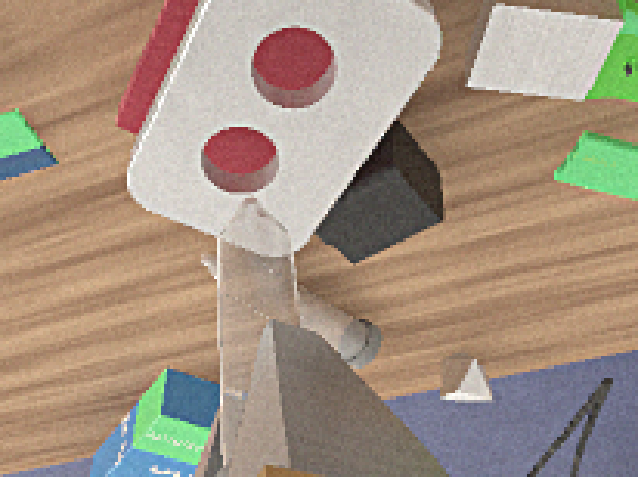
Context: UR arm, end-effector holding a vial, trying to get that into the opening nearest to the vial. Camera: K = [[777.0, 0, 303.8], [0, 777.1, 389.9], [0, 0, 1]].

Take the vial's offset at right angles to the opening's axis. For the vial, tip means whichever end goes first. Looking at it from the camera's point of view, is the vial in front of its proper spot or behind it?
front
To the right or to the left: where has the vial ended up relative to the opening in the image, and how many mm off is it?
To the right, 2.1 mm
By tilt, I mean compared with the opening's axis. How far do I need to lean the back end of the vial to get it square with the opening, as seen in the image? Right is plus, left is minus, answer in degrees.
-2°
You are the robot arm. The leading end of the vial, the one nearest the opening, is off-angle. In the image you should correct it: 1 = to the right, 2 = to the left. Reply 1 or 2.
1
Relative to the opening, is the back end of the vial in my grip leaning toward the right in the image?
Yes
